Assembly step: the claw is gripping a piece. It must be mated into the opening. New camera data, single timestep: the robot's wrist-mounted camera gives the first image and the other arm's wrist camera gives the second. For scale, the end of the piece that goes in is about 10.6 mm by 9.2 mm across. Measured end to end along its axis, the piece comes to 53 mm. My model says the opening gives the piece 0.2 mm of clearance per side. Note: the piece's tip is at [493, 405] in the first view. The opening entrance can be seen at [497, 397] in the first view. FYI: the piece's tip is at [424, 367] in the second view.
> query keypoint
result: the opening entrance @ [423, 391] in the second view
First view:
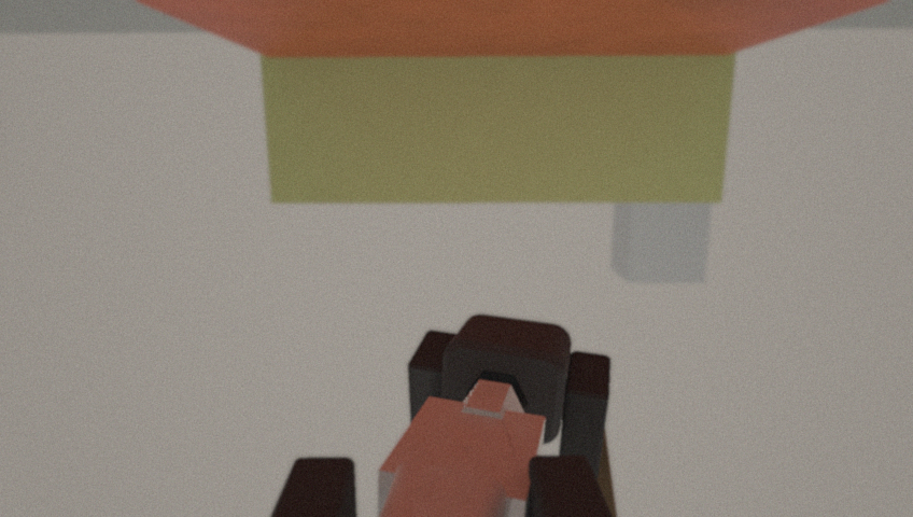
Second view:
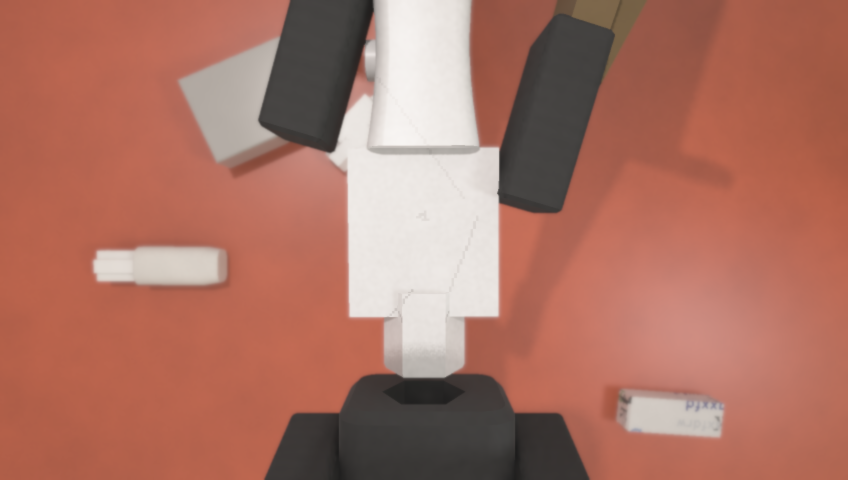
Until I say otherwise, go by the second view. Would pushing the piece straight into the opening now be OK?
Yes. It's lined up and straight, so guide it straight in.
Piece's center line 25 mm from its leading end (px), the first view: [455, 494]
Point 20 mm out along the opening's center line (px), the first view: [470, 460]
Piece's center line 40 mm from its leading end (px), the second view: [422, 59]
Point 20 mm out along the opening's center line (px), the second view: [423, 240]
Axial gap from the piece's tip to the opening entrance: 0.32 cm
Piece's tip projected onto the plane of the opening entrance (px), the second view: [424, 391]
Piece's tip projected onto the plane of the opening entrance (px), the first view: [497, 397]
